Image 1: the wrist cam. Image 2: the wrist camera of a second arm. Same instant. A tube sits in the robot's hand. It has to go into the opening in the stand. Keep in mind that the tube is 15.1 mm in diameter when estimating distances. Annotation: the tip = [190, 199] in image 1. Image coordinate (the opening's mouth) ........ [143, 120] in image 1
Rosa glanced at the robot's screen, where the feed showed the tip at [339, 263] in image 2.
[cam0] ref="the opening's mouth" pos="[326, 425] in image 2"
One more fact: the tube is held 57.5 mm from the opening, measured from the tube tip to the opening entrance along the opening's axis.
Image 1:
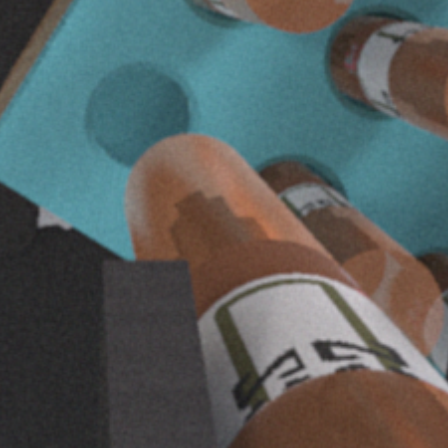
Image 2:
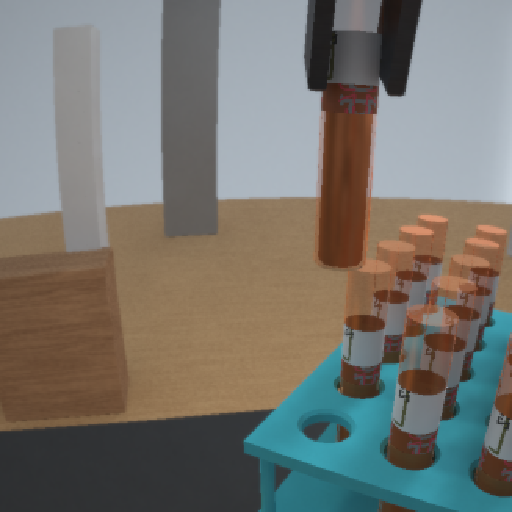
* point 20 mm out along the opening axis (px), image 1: [153, 141]
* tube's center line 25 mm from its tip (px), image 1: [225, 267]
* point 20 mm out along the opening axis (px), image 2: [329, 374]
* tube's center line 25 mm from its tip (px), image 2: [344, 179]
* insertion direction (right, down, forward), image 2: [-0.05, 0.87, 0.48]
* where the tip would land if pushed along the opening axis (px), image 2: [329, 424]
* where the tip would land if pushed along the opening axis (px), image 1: [148, 120]
